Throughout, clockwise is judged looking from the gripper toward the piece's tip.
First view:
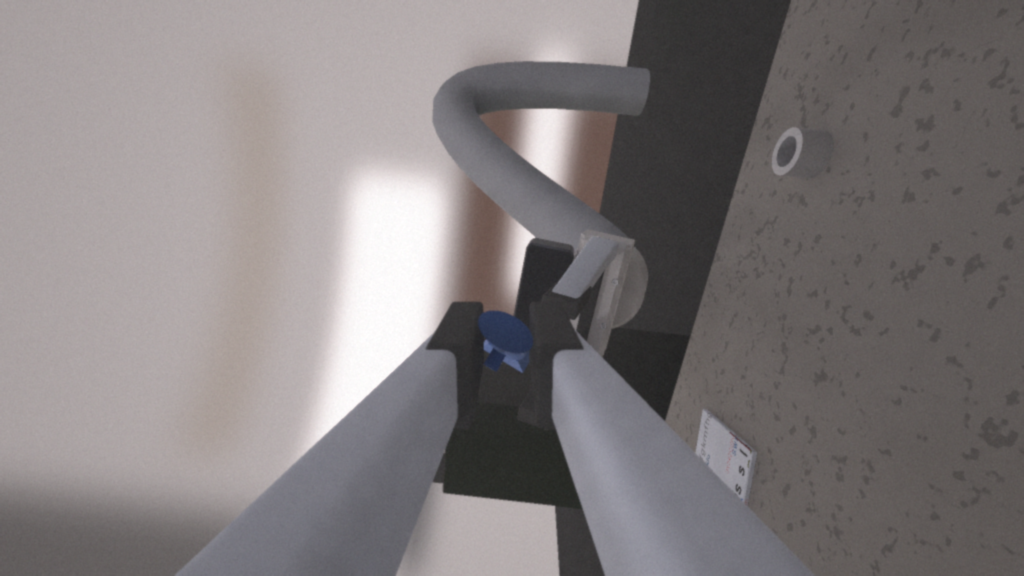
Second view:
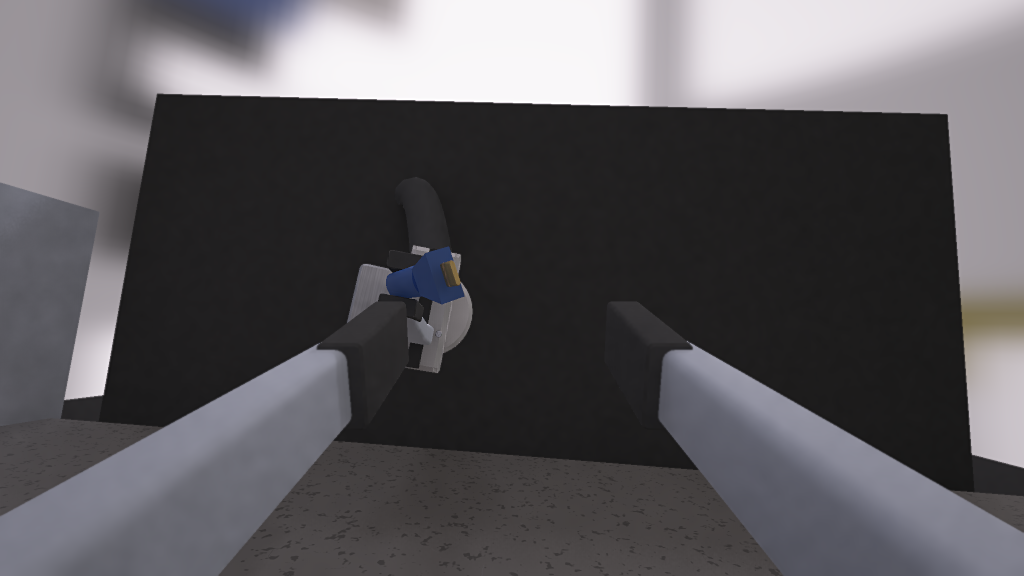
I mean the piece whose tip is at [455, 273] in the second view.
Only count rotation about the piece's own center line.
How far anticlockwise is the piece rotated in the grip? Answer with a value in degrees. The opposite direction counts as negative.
-30.6
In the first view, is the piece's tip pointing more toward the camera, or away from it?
away
